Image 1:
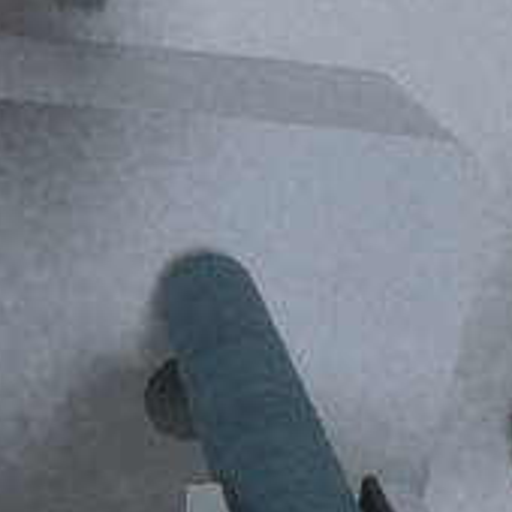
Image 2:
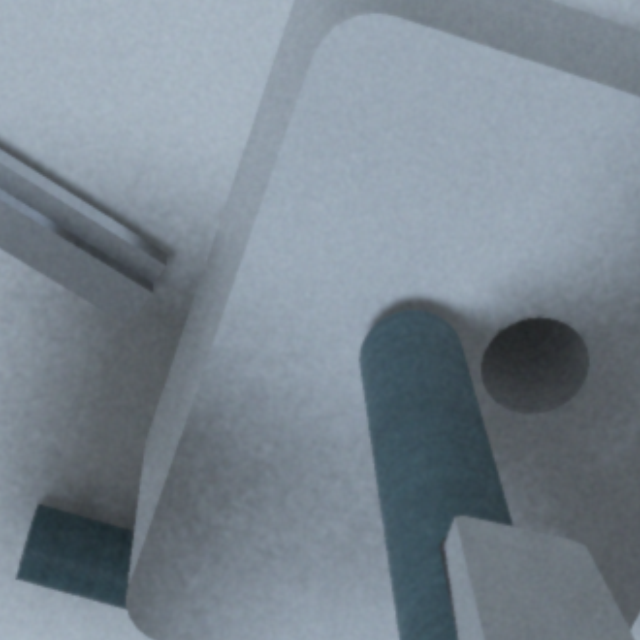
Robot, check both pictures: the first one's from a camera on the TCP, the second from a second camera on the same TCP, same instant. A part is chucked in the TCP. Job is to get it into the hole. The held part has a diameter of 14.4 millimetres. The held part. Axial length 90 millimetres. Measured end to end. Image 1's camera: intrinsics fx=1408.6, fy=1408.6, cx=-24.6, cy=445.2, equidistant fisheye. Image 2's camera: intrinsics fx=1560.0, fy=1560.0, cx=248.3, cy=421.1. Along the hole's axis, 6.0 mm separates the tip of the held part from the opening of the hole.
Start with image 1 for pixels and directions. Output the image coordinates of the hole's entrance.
[194, 399]
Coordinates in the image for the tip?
[208, 299]
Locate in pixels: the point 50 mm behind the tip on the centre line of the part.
[272, 465]
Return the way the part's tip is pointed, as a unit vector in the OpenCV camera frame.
[0.00, -0.47, 0.88]
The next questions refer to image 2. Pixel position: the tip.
[411, 357]
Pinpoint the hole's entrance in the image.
[535, 369]
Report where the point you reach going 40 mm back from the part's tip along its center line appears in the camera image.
[442, 506]
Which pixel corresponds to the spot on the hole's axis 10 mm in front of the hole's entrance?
[547, 402]
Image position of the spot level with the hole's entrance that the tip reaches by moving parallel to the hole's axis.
[407, 339]
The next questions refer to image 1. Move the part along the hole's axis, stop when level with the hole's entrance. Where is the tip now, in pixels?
[202, 284]
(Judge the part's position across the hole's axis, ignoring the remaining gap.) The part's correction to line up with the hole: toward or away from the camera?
Away
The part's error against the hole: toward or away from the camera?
Toward
